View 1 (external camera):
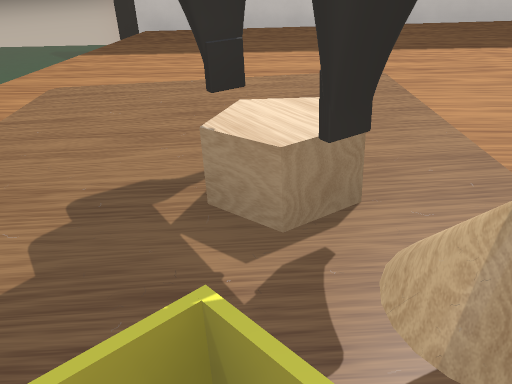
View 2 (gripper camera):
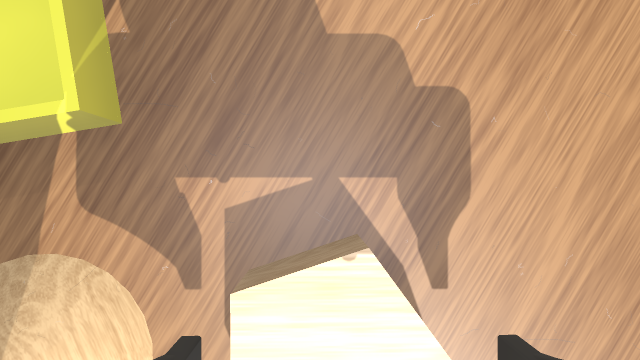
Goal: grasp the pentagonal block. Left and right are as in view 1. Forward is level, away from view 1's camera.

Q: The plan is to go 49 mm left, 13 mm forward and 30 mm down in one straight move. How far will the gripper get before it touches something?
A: About 13 mm
